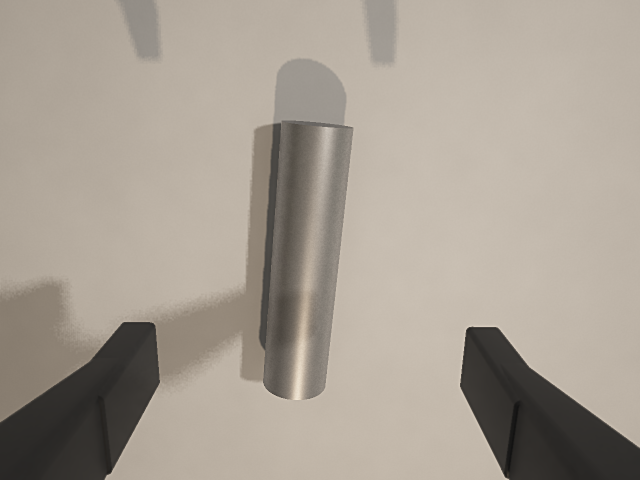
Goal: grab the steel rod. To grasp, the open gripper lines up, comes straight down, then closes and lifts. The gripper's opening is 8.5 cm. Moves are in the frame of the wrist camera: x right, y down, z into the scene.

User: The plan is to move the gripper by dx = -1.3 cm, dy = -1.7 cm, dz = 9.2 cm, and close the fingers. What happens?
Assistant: It's held firmly, and lifts cleanly.

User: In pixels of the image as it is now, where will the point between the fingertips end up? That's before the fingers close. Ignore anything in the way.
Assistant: (286, 273)

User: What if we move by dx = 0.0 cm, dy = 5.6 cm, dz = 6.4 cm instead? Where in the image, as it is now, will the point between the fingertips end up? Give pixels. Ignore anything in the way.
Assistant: (313, 458)

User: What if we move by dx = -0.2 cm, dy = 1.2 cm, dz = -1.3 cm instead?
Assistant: (301, 415)

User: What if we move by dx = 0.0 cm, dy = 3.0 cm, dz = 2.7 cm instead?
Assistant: (312, 428)

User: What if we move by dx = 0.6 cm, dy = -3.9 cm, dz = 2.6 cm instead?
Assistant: (331, 220)
